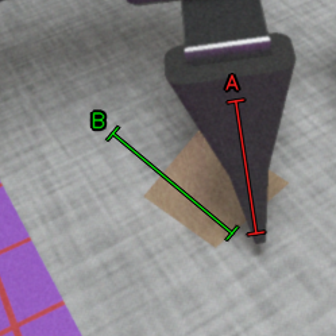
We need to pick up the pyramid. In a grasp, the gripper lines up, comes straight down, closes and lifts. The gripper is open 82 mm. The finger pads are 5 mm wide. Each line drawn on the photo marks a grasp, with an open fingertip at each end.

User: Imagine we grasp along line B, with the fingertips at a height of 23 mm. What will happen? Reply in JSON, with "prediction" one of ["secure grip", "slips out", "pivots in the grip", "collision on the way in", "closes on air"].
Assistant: {"prediction": "closes on air"}
